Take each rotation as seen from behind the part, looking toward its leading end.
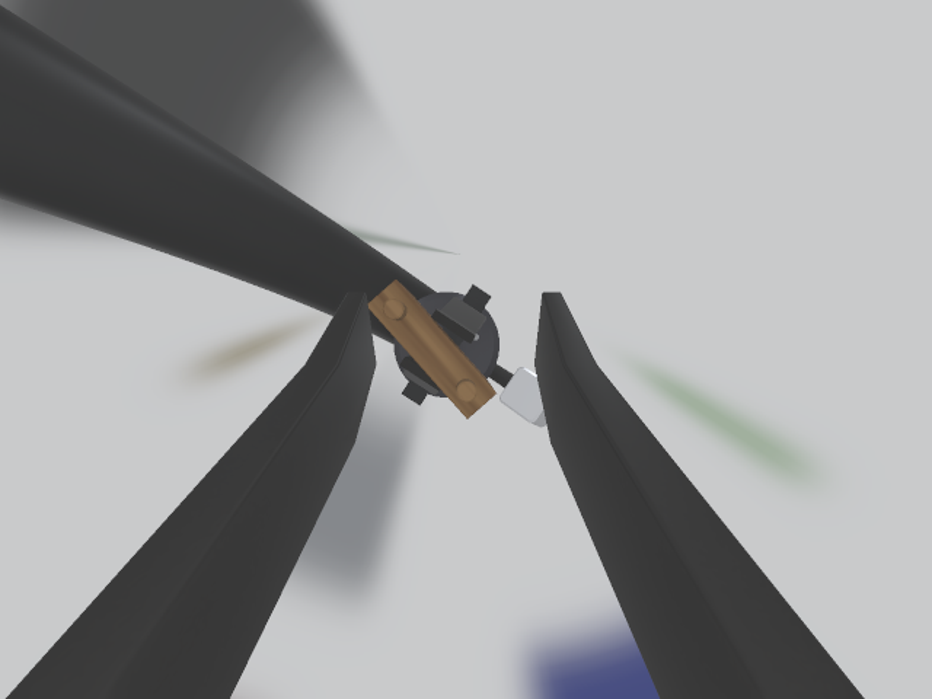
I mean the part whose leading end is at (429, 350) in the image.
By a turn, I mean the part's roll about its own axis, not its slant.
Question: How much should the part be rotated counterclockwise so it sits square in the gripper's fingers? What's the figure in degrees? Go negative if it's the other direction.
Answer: -15
